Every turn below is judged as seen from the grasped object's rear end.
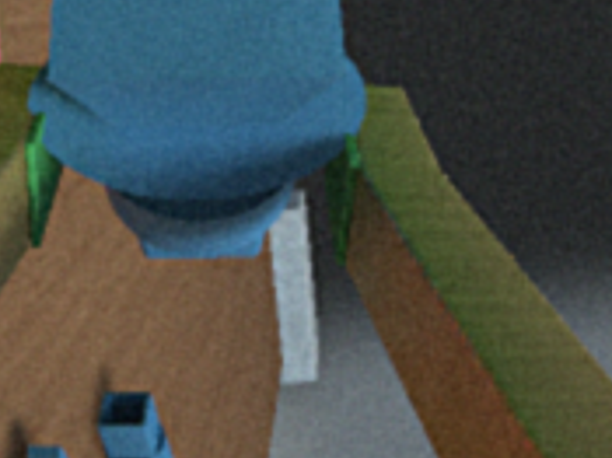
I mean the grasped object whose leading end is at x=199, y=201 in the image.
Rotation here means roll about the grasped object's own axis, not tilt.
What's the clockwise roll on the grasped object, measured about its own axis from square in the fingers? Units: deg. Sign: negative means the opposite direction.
-4.9
